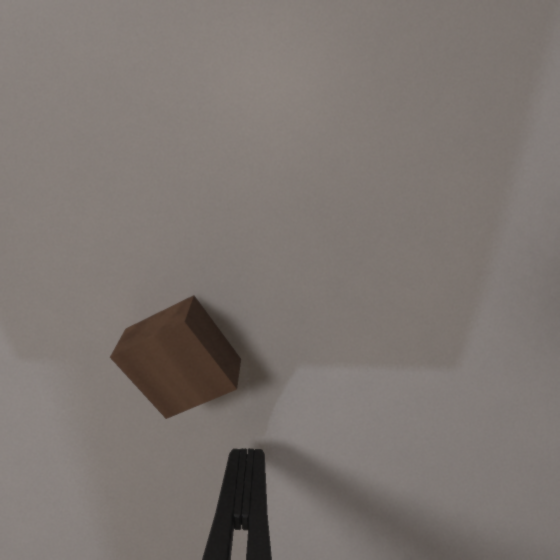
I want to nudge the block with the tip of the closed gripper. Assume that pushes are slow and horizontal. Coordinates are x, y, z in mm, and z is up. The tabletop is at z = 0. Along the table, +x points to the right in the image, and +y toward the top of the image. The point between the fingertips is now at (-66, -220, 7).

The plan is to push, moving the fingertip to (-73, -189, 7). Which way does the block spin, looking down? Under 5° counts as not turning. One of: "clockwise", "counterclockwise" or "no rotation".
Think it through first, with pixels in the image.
The push goes from (247, 454) to (215, 368).
In the image, it goes mostly up.
The center of mass is at (179, 358).
The push's line passes right of the center of mass.
Pushing up, right of the center of mass, turns it counterclockwise.
Answer: counterclockwise

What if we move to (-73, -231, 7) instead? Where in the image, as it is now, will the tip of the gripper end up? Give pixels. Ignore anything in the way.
(226, 481)

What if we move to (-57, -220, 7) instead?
(280, 455)

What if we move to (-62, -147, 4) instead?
(256, 200)

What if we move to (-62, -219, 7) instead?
(263, 454)
